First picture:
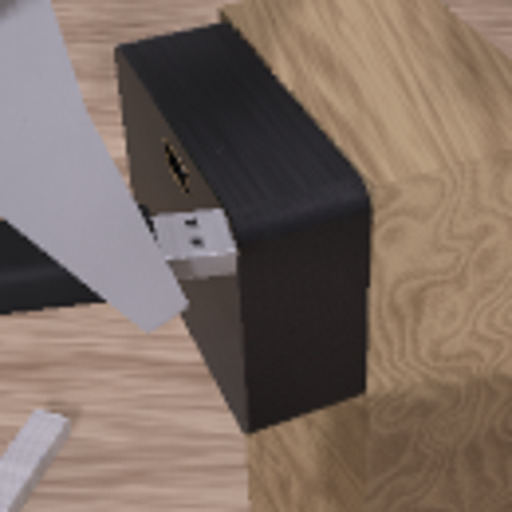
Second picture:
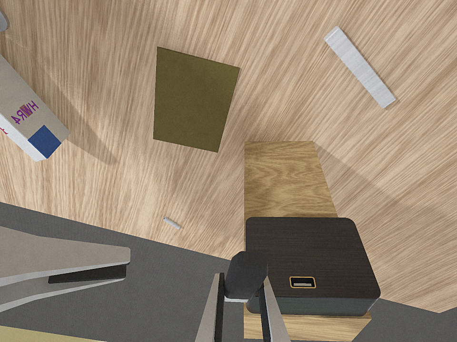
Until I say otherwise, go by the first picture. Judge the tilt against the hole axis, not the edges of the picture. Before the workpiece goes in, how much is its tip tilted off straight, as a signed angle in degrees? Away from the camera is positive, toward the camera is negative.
-5°
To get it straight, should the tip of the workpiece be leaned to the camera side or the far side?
Lean it 5° to the far side.
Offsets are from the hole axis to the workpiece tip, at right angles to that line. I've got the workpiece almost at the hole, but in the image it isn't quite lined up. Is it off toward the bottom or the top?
bottom
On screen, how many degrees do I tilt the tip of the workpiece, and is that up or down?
9°, up
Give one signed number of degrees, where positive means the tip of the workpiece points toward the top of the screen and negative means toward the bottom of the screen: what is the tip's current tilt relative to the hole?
-9
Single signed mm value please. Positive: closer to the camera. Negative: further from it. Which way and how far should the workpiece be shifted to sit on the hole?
-35.6
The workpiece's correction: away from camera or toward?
Away from the camera.
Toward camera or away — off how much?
35.6 mm toward the camera.
